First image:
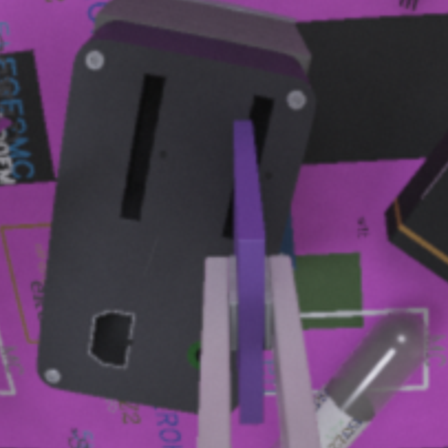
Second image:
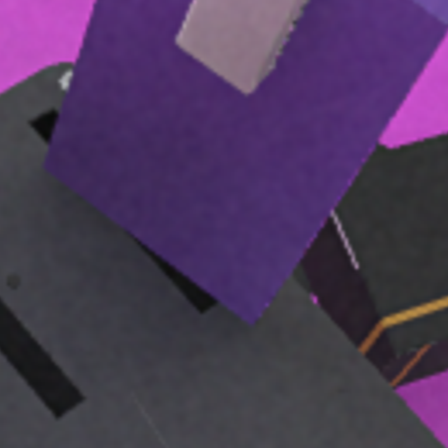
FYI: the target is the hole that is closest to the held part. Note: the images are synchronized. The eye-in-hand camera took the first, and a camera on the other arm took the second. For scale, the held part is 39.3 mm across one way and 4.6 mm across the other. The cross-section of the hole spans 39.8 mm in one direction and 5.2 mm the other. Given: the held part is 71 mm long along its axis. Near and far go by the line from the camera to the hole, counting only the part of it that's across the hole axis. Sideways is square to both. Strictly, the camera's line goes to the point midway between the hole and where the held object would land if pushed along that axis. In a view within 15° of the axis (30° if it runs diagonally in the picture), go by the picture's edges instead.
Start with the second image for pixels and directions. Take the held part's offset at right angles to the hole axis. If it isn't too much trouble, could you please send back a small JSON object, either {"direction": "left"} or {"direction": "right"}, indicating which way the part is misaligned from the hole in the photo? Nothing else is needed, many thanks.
{"direction": "right"}

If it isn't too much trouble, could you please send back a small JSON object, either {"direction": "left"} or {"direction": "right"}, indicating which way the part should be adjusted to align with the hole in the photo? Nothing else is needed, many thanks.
{"direction": "left"}

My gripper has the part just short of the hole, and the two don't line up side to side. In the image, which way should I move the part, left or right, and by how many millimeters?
Left, 5.7 mm

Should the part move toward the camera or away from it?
away

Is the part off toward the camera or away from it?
toward

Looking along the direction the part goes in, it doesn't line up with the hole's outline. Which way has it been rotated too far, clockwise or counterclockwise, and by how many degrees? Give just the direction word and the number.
counterclockwise 12

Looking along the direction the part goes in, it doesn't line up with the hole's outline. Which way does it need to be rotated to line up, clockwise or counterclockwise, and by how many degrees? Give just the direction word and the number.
clockwise 12

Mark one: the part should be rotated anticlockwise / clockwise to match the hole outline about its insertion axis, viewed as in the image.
clockwise
